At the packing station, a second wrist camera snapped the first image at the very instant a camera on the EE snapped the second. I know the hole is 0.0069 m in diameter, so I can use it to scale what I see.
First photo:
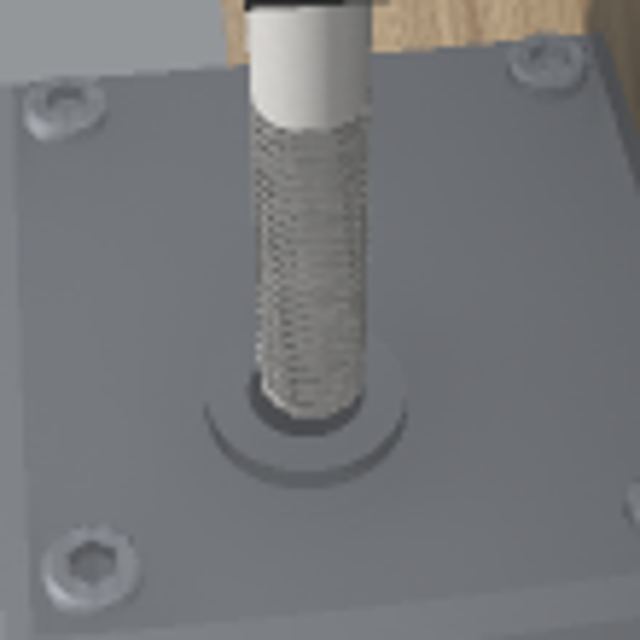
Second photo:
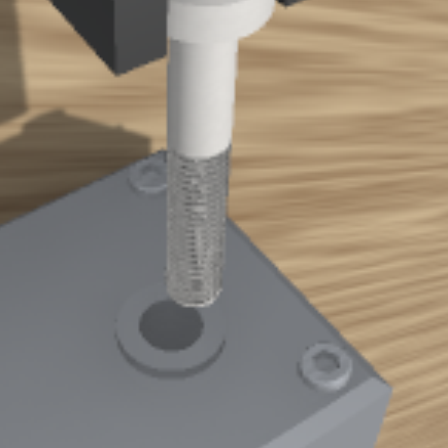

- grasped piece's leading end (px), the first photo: (312, 378)
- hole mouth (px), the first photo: (306, 390)
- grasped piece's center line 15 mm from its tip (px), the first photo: (311, 198)
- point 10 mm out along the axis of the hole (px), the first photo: (305, 281)
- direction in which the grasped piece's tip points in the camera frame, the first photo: [0.01, 0.77, 0.63]
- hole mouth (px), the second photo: (171, 324)
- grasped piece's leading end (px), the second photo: (193, 286)
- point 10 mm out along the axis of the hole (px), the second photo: (172, 268)
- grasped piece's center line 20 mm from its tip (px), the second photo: (198, 156)
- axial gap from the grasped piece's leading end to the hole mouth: 4.8 mm
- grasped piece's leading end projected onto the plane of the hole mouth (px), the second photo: (192, 312)
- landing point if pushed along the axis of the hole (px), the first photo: (313, 428)
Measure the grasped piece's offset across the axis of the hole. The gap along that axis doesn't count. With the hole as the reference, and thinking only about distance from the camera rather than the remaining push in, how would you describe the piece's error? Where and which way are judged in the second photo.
Further from the camera than the target
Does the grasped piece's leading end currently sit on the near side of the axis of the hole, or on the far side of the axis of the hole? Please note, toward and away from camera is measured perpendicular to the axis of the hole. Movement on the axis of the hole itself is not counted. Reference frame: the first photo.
near side
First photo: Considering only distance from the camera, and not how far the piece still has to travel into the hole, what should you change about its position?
Move it farther from the camera
